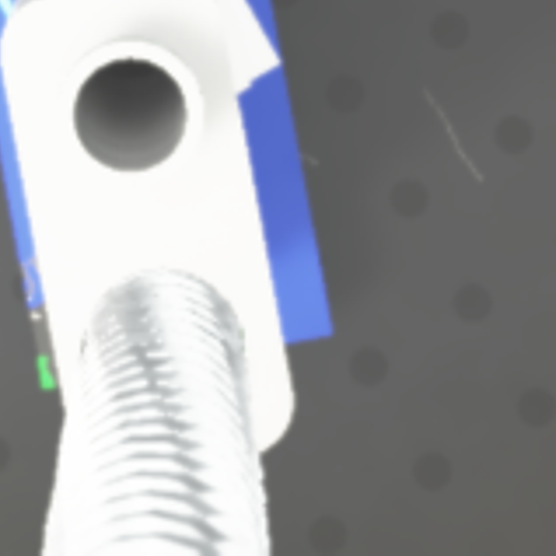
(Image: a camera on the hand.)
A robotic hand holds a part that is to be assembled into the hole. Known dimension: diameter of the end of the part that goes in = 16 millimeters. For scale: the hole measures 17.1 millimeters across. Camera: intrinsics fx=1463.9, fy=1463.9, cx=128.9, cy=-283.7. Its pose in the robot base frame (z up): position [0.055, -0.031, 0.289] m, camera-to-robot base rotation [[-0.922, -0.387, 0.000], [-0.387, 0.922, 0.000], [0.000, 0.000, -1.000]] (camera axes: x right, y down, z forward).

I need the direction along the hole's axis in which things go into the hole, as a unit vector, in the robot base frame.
[0.00, 0.00, -1.00]
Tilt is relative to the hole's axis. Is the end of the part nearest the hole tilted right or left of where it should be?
right
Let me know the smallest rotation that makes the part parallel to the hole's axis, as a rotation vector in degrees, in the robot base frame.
[1, -2, 0]
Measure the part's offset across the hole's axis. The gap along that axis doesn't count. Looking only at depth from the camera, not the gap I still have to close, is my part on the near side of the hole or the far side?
It's on the far side.
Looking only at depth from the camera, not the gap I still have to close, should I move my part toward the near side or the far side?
Toward the near side.
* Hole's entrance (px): [130, 115]
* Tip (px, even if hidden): [163, 347]
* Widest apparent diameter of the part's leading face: 155 px
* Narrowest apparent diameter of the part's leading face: 151 px
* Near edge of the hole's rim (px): [128, 56]
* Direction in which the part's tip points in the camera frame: [0.04, 0.00, 1.00]
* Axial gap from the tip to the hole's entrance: 76 mm
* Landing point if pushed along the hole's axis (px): [151, 123]
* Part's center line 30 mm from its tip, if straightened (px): [173, 522]
